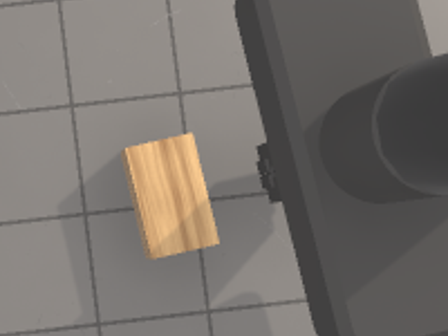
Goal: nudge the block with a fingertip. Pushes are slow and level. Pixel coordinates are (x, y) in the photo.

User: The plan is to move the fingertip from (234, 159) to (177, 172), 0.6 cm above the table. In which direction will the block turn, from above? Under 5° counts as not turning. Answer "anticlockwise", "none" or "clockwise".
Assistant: anticlockwise

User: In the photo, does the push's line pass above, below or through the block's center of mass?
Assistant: Above it

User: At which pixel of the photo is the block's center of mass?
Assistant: (168, 196)

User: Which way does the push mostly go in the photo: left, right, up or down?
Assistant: left
